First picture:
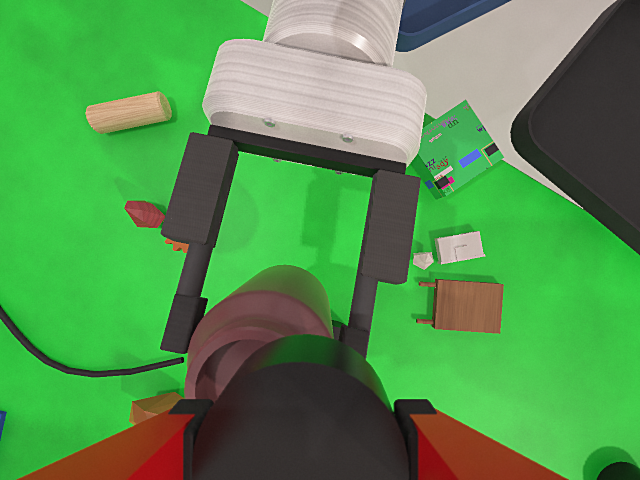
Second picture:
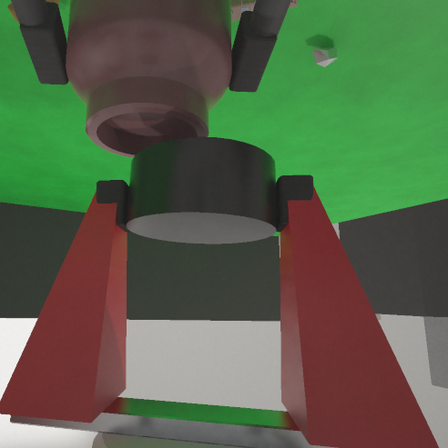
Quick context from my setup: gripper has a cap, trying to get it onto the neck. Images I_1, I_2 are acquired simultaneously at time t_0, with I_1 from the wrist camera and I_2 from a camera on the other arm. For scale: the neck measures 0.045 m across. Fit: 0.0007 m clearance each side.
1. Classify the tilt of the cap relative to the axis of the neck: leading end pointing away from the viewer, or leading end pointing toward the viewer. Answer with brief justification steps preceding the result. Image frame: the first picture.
Leading end at (306, 417)
20 mm back along its center line: (300, 463)
If it were straight, that would be at (302, 467)
The difference has a component of 3.3 px toward the viewer
At about 4.13 px/mm, that's 3.3 / 4.13 = 0.8 mm
Its back end leans asin(0.8 / 20) = 2° that way, so its leading end points away from the viewer
=> Away

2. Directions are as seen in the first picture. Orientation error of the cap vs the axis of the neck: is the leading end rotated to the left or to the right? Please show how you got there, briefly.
Leading end at (306, 417)
20 mm back along its center line: (300, 463)
If it were straight, that would be at (302, 467)
The difference has a component of 3.1 px to the left
At about 4.24 px/mm, that's 3.1 / 4.24 = 0.7 mm
Its back end leans asin(0.7 / 20) = 2° that way, so its leading end points to the right
=> Right
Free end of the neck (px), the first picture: (249, 392)
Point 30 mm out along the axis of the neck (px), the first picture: (222, 456)
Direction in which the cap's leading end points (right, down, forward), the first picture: [0.03, 0.01, 1.00]
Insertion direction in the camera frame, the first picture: [0.00, -0.04, 1.00]
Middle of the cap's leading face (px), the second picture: (201, 169)
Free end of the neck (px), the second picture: (147, 137)
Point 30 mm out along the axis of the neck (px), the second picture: (144, 217)
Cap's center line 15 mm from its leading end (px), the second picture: (199, 210)
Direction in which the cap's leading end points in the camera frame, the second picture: [0.06, -0.98, 0.21]
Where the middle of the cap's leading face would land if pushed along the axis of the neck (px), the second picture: (201, 135)
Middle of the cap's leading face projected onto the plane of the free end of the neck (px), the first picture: (307, 394)

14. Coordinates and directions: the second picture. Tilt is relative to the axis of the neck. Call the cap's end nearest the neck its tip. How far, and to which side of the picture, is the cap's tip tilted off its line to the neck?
2° to the right
